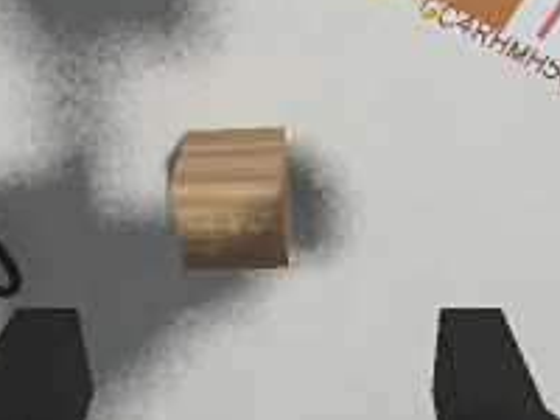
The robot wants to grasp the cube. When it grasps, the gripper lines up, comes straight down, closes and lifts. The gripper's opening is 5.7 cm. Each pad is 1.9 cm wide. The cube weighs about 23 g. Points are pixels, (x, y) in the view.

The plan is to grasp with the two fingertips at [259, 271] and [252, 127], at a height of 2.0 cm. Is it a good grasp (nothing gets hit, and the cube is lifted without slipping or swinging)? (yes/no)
yes
